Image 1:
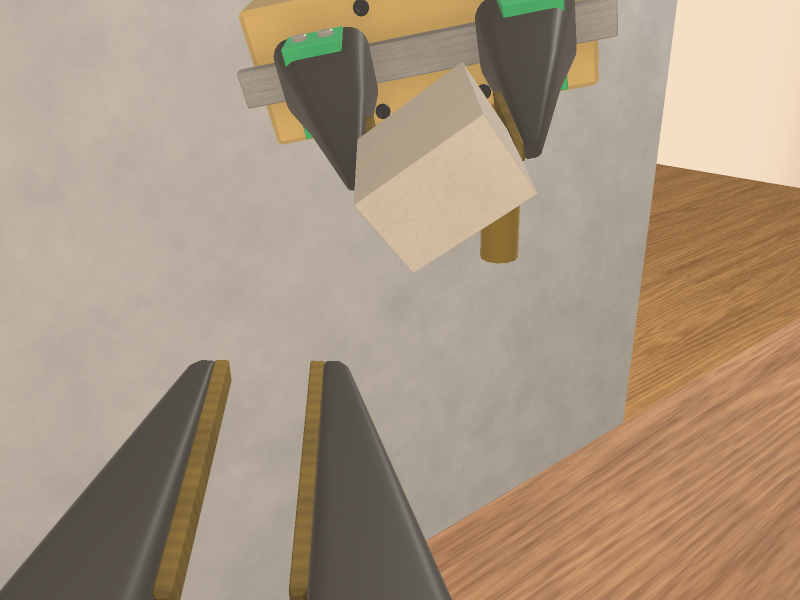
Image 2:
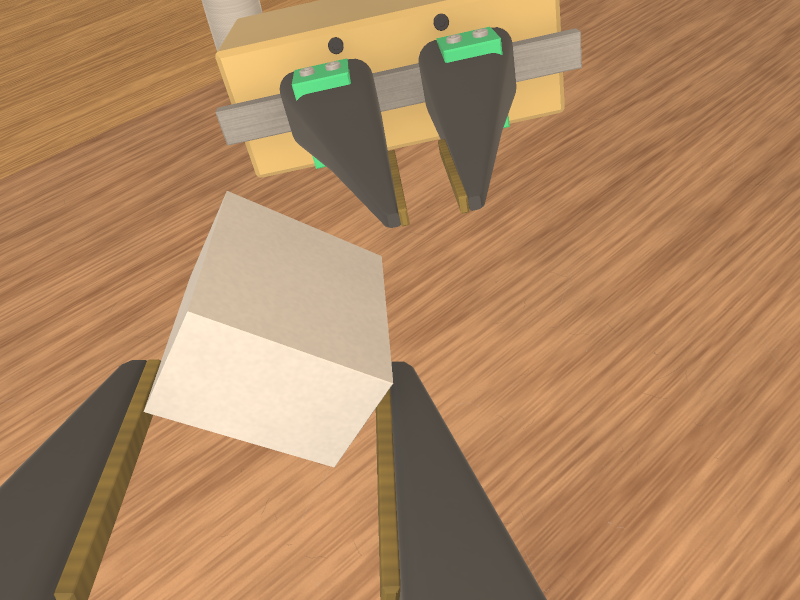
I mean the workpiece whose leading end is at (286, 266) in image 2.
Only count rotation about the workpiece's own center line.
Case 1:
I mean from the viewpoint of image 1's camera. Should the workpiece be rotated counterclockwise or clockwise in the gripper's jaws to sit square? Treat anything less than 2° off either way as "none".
Clockwise
